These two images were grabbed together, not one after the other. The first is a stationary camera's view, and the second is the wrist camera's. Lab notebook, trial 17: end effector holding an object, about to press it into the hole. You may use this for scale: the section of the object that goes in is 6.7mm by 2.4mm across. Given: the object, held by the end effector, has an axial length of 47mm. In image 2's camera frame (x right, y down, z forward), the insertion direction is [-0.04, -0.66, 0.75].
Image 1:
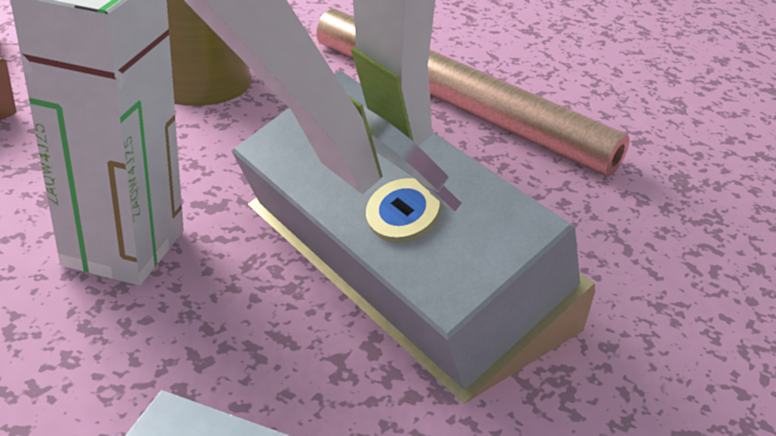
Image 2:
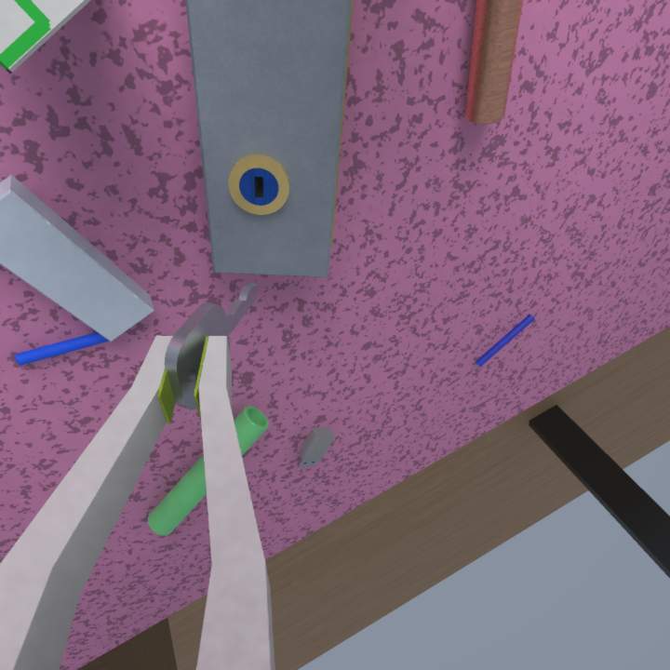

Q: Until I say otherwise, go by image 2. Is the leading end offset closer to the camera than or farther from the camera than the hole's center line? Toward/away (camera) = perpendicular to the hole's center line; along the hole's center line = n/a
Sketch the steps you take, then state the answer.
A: Image 2: leading end at (255, 286), hole at (258, 187)
Image 1: leading end at (453, 205), hole at (402, 206)
Let g be the gap along the axis, d the offset away from image 2's camera, and s the offset to the right in image 2
s ≈ 3.8 mm
In image 2 it looks 30.4 mm out along the axis: 0.42 g + 0.91 d - 0.03 s = 30.4
In image 1 it looks -3.2 mm out along the axis: 0.66 g - 0.72 d + 0.22 s = -3.2
Solving: g = 20.3 mm, d = 24.2 mm
=> farther
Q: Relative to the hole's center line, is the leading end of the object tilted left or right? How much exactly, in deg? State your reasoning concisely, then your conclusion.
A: Leading end at (255, 286)
30 mm back along its center line: (208, 345)
If it were straight, that would be at (245, 349)
The difference has a component of 37.8 px left
At about 3.69 px/mm, that's 37.8 / 3.69 = 10.2 mm
Its tail end leans asin(10.2 / 30) = 20° that way, so its leading end points right
=> 20° right
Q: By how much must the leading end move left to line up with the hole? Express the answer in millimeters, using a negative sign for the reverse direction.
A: 3.8
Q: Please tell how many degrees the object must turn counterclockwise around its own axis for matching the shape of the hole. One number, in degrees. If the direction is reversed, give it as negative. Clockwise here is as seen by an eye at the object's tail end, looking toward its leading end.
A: -2
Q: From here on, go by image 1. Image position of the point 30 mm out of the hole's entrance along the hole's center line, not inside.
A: (375, 126)
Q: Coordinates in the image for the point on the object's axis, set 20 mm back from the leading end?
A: (415, 169)
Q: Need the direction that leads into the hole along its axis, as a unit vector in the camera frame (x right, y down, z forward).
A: [0.23, 0.62, 0.75]
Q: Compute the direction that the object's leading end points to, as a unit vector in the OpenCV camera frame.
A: [0.46, 0.36, 0.81]
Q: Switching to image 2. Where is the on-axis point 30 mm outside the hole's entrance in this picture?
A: (250, 233)
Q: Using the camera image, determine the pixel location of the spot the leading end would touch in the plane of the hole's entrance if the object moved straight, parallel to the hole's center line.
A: (259, 253)
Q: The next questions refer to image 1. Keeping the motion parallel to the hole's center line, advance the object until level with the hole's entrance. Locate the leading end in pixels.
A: (466, 257)
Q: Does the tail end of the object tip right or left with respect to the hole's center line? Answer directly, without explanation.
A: left
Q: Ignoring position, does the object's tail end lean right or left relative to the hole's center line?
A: left
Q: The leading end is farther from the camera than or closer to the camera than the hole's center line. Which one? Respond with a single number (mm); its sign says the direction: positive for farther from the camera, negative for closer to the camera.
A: -21.5
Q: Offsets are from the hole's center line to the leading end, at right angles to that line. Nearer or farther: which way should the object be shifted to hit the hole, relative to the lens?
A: Farther
